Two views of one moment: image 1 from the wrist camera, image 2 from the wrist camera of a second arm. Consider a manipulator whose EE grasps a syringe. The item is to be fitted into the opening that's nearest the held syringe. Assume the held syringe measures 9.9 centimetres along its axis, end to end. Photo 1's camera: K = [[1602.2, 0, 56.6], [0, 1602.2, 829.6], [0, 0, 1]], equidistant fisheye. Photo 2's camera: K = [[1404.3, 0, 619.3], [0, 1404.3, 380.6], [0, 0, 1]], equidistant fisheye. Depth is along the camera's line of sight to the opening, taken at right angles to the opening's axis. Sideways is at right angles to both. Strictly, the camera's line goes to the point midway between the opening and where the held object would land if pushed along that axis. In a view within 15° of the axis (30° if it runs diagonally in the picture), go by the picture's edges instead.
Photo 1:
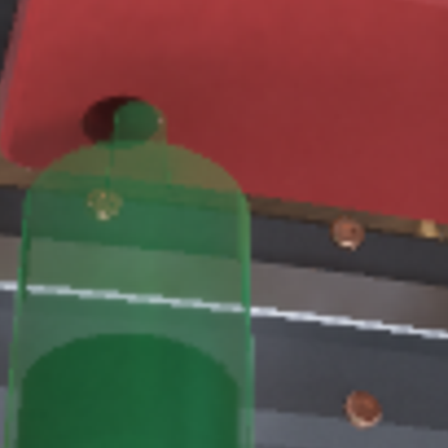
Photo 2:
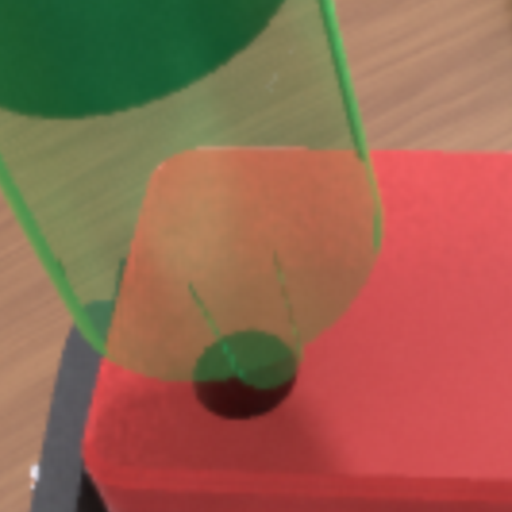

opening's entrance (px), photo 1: (120, 123)
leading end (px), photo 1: (139, 120)
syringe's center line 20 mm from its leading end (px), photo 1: (134, 282)
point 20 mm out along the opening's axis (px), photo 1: (132, 284)
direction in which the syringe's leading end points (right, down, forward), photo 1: [0.05, -0.94, 0.35]
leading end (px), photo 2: (268, 359)
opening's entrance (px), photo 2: (244, 373)
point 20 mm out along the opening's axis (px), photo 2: (184, 166)
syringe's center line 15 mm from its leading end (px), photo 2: (209, 213)
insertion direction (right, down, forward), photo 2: [-0.05, 0.56, 0.83]
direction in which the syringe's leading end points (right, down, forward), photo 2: [0.03, 0.54, 0.84]
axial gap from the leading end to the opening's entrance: 0.000 m
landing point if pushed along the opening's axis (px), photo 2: (269, 362)
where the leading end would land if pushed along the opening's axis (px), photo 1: (139, 117)
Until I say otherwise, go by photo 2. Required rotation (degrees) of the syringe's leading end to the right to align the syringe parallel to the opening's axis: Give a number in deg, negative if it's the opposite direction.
-5
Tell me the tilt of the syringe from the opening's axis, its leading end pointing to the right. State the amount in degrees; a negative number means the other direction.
5
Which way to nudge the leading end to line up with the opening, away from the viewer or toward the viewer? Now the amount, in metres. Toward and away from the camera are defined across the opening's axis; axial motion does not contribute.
0.000 m
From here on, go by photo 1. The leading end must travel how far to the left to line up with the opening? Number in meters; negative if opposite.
0.002
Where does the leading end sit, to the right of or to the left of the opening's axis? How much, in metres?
0.002 m right
